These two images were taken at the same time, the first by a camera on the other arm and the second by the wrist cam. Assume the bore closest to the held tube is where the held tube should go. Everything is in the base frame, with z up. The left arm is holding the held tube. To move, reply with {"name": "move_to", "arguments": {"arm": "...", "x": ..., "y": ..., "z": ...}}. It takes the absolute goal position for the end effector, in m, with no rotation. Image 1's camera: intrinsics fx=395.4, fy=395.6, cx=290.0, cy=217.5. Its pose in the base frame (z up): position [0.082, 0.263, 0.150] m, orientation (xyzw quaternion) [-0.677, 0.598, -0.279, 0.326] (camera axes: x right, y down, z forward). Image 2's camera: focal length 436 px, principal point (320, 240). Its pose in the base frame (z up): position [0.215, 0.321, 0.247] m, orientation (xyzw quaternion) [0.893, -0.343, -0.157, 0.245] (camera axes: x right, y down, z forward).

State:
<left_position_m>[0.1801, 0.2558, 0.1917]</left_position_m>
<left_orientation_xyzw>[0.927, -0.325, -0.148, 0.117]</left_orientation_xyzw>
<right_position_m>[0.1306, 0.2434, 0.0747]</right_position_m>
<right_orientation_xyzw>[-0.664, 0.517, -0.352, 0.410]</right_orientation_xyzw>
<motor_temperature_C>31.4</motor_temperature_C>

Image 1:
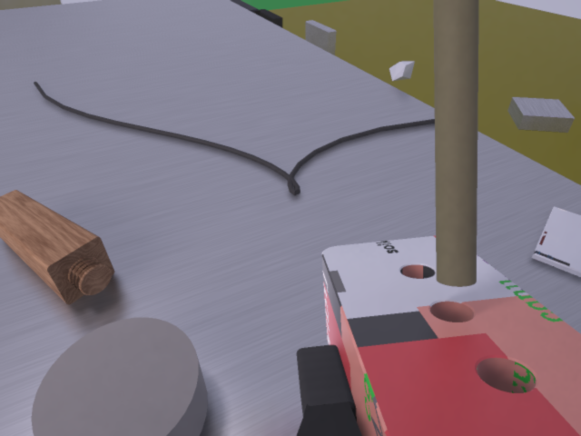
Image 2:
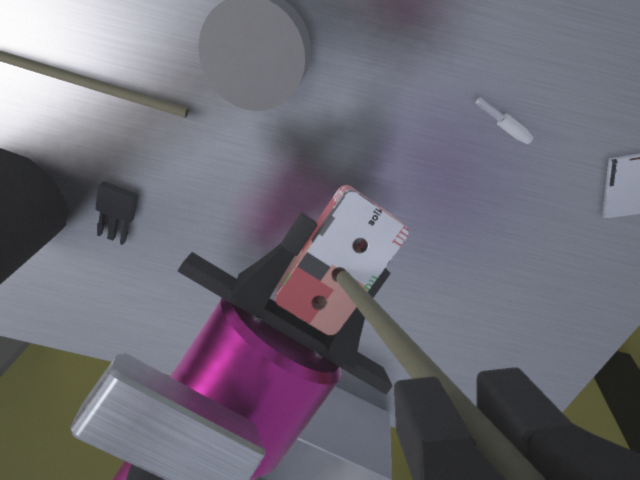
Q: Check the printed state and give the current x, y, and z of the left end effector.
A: [0.1801, 0.2558, 0.1917]

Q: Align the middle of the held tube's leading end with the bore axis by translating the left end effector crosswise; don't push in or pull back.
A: {"name": "move_to", "arguments": {"arm": "left", "x": 0.1791, "y": 0.2565, "z": 0.1920}}

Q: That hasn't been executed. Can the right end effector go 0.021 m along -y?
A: {"name": "move_to", "arguments": {"arm": "right", "x": 0.1306, "y": 0.2224, "z": 0.0747}}
